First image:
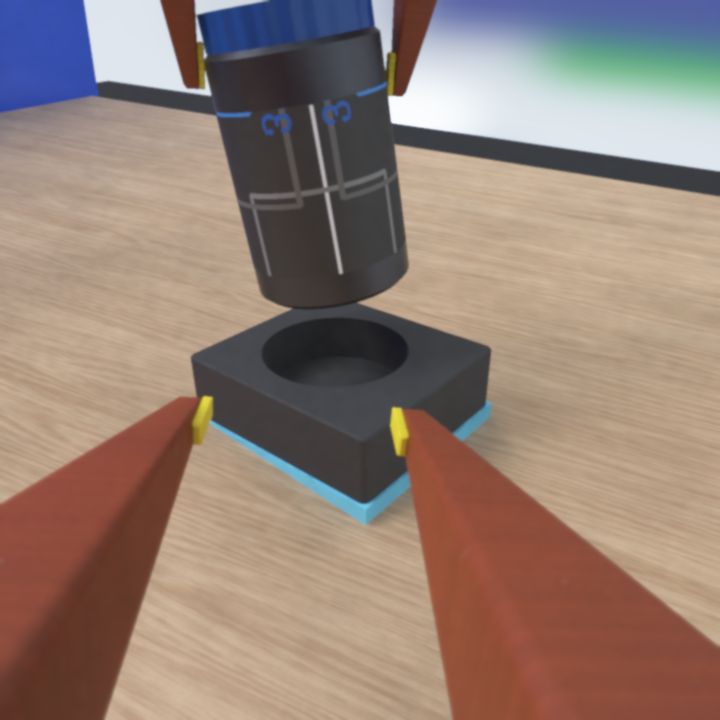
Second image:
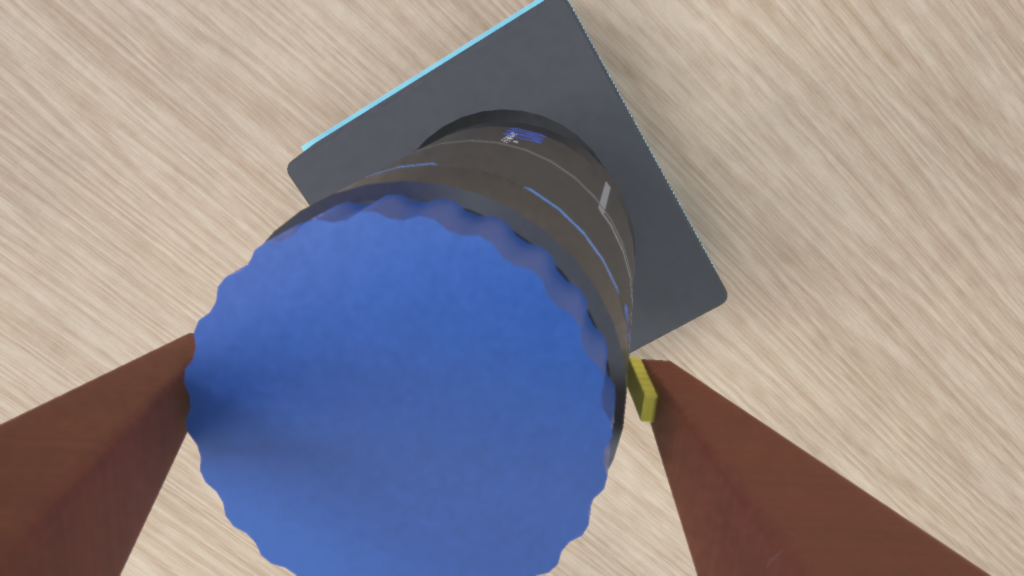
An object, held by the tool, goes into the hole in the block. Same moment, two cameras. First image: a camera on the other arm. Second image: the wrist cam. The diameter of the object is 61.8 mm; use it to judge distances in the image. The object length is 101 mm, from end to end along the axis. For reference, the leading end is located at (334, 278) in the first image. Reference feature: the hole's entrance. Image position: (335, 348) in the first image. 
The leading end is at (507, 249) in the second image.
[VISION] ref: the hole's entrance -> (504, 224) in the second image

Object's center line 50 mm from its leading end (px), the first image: (311, 154)
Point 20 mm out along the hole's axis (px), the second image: (503, 244)
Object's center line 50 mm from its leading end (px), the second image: (466, 311)
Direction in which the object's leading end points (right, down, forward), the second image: [0.15, -0.28, 0.95]
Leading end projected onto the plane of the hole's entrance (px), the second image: (509, 217)
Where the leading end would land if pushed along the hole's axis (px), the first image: (336, 346)
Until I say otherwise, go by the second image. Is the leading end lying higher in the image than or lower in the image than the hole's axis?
Higher
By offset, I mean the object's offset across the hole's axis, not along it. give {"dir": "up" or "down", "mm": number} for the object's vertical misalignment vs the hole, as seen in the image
{"dir": "up", "mm": 2}
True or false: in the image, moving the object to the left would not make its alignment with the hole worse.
True
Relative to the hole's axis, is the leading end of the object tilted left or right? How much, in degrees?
Right, 8 degrees
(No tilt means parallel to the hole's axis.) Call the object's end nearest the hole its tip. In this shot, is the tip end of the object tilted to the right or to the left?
It's tilted to the right.
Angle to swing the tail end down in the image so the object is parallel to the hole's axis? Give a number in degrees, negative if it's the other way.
3
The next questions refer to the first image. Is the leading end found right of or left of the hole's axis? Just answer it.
Right
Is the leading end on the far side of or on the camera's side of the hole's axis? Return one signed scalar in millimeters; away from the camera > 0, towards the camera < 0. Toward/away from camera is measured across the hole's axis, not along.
2
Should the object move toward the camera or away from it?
toward
